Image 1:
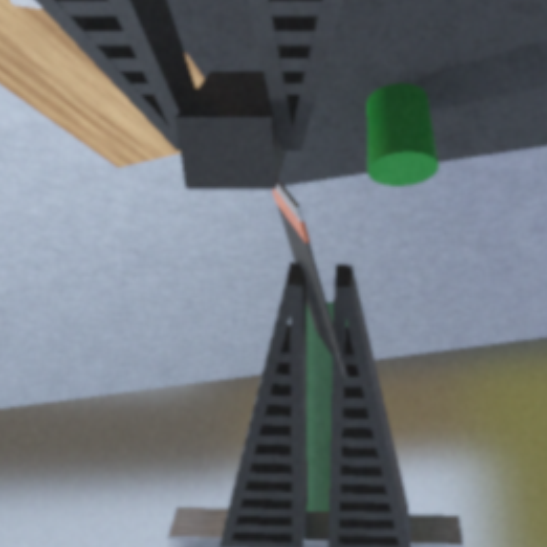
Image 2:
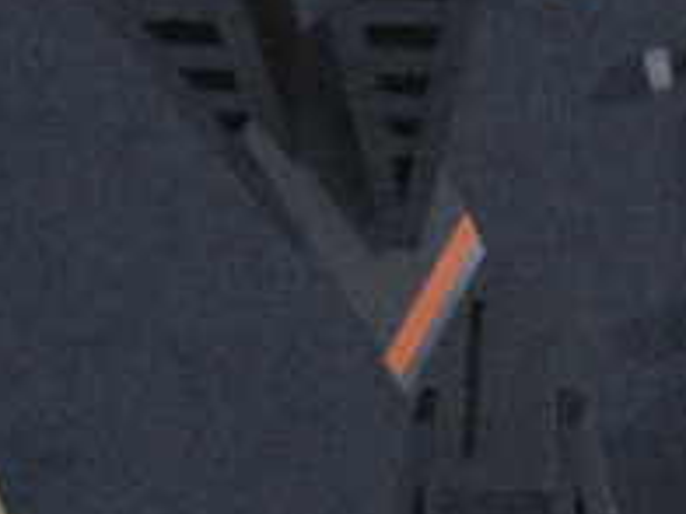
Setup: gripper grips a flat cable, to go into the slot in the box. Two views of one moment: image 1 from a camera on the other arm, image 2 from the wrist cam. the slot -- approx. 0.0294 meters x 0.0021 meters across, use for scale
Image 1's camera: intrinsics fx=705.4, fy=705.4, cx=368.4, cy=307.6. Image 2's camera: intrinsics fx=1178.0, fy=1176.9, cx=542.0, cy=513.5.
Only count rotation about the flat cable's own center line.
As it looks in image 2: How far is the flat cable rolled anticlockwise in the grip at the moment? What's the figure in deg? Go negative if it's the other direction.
-23

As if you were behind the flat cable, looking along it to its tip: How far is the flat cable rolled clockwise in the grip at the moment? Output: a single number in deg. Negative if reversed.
23
